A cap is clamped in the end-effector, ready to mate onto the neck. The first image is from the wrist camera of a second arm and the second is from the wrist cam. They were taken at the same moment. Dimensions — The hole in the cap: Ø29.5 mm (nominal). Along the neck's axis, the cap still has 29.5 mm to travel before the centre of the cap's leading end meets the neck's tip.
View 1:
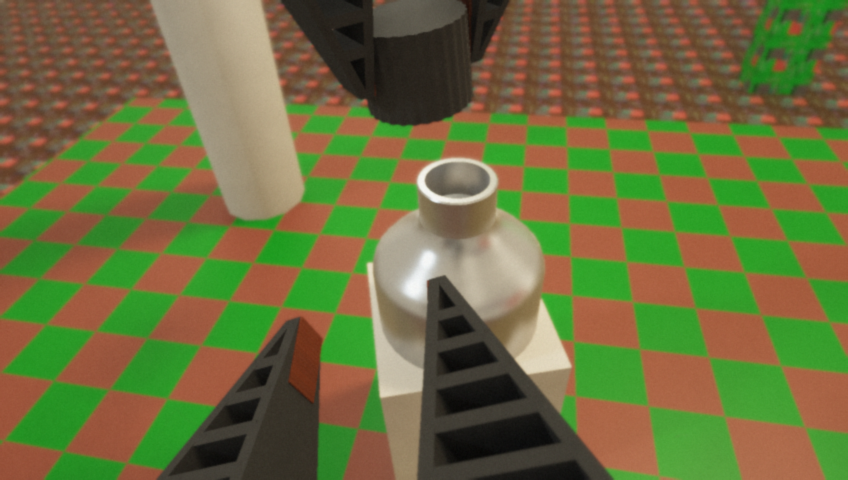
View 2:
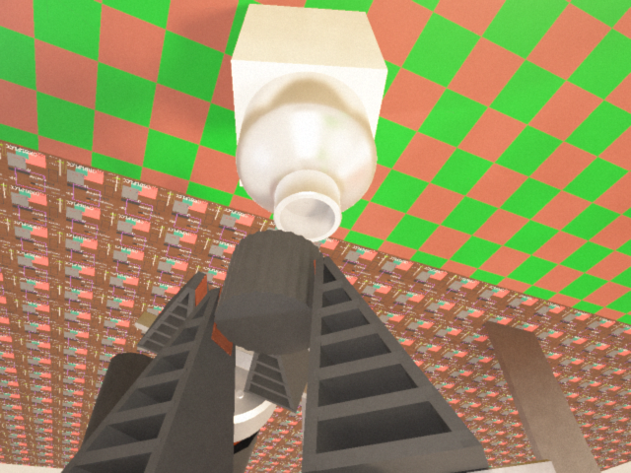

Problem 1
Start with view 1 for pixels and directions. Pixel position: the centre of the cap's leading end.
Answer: (420, 100)

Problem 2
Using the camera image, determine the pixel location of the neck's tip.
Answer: (457, 179)

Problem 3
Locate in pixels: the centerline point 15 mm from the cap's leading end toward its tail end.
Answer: (413, 54)

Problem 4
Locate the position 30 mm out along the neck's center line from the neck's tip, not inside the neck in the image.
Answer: (456, 100)

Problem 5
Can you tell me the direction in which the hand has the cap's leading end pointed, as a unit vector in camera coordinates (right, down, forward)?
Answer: [0.13, 0.75, 0.64]

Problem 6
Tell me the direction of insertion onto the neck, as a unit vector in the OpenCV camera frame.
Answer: [0.05, 0.75, 0.65]

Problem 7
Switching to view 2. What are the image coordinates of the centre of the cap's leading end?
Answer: (278, 264)

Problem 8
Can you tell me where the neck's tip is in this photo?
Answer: (307, 219)

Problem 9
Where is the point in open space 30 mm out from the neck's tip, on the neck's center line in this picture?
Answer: (308, 273)

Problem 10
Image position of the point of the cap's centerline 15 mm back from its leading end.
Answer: (273, 297)

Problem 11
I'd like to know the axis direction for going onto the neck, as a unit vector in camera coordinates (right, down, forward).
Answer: [-0.03, -0.69, 0.73]

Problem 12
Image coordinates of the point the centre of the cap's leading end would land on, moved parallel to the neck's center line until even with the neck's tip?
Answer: (281, 210)

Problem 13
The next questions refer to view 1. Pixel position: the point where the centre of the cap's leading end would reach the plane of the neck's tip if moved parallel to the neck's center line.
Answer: (424, 176)

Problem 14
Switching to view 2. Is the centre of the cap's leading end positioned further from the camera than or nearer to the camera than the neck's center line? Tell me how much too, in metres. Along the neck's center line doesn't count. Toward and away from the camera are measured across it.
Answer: 0.0046 m nearer

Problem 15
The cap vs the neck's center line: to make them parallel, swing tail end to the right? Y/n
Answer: Yes

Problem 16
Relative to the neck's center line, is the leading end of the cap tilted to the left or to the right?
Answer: Right

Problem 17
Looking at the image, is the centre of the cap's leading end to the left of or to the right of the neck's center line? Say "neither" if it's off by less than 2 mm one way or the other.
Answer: Left

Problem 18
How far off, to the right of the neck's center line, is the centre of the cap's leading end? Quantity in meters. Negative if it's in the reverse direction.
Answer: -0.0109
